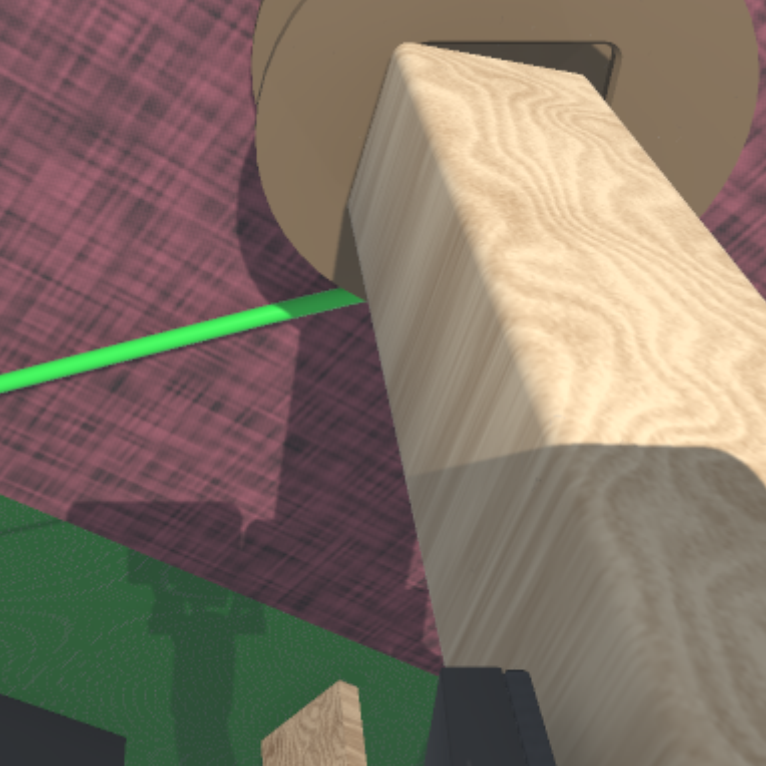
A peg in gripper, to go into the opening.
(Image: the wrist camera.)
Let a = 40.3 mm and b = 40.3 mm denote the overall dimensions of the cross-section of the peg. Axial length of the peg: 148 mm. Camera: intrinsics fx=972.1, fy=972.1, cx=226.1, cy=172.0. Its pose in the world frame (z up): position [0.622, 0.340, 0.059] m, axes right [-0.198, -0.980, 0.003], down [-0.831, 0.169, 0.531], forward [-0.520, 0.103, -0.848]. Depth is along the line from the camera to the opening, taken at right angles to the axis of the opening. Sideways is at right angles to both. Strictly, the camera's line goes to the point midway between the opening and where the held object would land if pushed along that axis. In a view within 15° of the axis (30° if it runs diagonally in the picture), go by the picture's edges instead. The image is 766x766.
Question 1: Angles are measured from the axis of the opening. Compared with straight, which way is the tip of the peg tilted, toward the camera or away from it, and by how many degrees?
Away from the camera, 3°
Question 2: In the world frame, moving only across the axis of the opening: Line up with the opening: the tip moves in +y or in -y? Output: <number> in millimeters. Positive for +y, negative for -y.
-8.1
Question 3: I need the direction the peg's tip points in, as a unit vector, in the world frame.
[-0.05, 0.01, -1.00]
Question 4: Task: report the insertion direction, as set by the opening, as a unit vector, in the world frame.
[0.00, 0.00, -1.00]
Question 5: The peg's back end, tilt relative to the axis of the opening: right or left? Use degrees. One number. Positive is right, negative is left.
1
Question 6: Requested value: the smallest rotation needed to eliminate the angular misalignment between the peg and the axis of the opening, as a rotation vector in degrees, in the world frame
[0, -3, 0]
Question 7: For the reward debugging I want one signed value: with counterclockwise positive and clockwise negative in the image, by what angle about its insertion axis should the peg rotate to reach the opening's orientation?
11°
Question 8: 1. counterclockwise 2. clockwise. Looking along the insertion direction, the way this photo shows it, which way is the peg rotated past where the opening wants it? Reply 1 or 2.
2
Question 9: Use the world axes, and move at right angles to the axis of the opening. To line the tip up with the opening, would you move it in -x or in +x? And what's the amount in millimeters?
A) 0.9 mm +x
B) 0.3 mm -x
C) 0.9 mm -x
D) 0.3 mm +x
C
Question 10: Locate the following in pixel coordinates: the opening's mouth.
(500, 136)
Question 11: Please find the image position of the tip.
(463, 145)
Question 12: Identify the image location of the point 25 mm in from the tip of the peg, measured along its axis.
(491, 208)
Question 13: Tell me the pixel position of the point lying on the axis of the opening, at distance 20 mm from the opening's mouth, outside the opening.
(525, 189)
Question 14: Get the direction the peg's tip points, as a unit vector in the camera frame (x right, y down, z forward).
[0.00, -0.49, 0.87]
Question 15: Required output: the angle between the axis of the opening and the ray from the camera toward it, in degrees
34
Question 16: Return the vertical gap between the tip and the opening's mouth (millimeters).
2.3
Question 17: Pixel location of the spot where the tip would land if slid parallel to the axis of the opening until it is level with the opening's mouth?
(460, 139)
